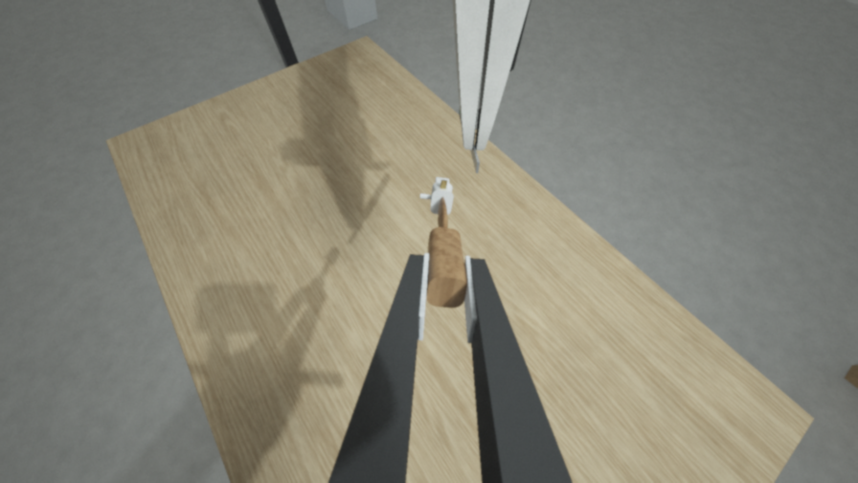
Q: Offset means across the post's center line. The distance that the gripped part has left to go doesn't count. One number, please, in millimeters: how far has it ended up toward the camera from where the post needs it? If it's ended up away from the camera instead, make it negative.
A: -8.1 mm

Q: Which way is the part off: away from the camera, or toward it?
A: away

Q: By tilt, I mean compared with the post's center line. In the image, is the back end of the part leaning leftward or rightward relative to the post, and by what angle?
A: Rightward, 2°

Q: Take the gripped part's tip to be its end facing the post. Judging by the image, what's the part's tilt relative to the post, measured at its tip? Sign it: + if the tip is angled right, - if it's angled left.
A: -2°

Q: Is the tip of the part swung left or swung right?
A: It's swung left.

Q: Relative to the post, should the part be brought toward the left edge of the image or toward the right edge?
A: It should be brought toward the right edge.
